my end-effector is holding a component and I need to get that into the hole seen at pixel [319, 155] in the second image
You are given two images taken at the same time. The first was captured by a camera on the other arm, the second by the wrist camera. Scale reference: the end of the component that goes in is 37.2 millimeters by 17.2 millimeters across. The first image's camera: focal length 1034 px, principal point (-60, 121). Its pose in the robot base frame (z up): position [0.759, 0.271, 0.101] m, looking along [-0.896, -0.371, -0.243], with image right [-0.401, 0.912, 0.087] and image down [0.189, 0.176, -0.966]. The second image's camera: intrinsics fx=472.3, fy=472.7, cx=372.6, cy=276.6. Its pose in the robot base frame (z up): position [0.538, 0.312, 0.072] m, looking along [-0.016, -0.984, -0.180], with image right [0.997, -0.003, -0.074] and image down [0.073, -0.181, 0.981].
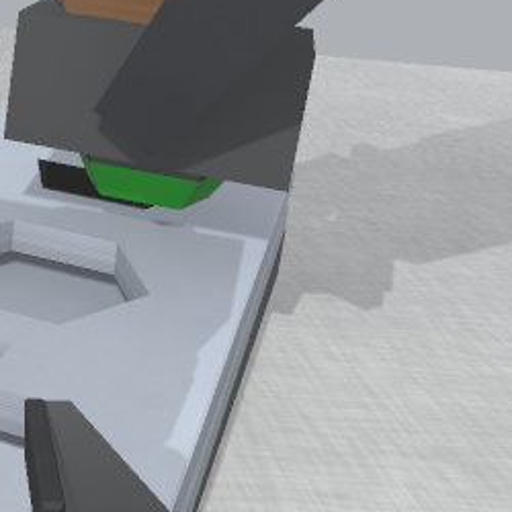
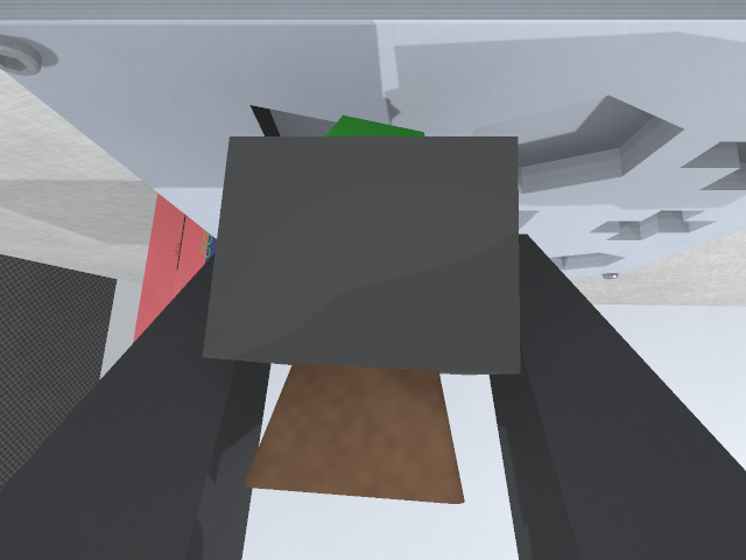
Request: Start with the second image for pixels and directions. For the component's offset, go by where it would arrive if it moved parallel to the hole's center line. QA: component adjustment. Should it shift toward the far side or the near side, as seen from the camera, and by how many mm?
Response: Far side, 13 mm

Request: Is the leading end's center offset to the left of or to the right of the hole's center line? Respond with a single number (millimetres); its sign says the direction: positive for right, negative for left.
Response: 14

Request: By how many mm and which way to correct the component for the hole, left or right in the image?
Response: 14 mm left

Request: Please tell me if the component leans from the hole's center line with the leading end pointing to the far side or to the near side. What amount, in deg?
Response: 1.0° to the far side

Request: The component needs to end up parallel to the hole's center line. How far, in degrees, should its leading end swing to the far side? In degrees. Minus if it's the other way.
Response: -1.0

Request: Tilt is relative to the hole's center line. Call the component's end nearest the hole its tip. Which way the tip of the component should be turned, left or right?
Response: It should be turned to the left.

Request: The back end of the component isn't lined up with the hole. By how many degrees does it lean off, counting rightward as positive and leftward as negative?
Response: -2.9°

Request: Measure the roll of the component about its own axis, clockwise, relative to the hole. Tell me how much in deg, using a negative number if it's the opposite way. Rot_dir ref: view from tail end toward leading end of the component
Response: -5.3

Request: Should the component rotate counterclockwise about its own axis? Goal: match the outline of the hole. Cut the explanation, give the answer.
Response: No
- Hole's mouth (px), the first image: (103, 185)
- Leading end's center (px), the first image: (143, 193)
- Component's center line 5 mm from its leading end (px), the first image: (146, 172)
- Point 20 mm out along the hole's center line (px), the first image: (112, 106)
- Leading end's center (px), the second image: (388, 155)
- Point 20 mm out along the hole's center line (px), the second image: (316, 246)
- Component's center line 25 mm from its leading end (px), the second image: (382, 287)
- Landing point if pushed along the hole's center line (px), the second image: (388, 126)
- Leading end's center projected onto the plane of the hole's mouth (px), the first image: (140, 217)

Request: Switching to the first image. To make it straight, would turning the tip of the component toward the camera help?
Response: No
